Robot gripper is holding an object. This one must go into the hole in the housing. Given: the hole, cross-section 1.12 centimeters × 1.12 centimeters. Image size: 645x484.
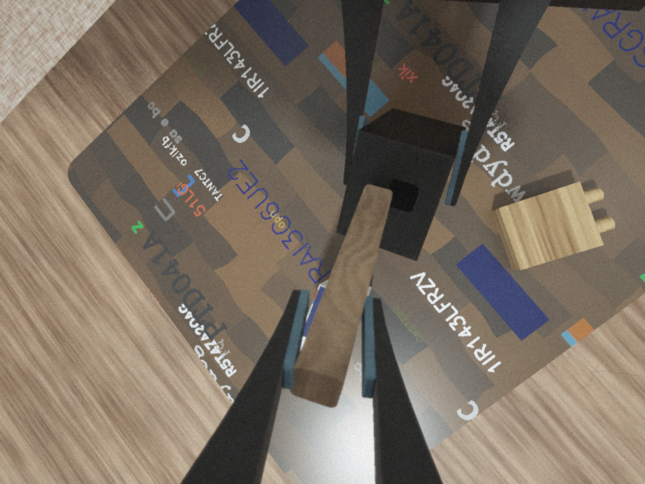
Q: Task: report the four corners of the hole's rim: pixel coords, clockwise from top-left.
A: (391, 177), (420, 186), (411, 213), (383, 204)
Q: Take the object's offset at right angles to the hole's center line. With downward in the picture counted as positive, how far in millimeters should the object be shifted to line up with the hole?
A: -1.4 mm
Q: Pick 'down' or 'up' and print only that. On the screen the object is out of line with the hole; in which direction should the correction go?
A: up
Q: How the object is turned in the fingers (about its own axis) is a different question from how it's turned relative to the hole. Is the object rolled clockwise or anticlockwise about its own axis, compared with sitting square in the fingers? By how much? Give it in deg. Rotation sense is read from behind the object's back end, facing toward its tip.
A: 6 degrees clockwise
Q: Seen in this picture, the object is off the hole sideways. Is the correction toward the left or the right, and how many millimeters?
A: Toward the right, 8.8 mm
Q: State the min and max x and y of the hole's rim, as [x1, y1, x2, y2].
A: [383, 177, 420, 213]
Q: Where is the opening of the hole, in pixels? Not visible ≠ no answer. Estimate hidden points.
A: (401, 195)
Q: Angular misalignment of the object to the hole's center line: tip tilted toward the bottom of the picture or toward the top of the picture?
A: Up
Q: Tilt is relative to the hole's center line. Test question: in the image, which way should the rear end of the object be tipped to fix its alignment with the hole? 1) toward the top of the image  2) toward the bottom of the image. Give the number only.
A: 1
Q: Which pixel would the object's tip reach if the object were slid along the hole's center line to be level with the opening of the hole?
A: (378, 196)
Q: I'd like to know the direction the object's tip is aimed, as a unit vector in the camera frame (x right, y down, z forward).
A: [0.26, -0.55, 0.79]
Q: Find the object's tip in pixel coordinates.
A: (376, 199)
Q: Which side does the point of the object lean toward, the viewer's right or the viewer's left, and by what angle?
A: The viewer's left, 7°
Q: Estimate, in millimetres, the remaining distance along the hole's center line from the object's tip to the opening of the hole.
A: 3.3 mm
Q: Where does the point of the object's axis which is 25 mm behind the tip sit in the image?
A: (364, 234)
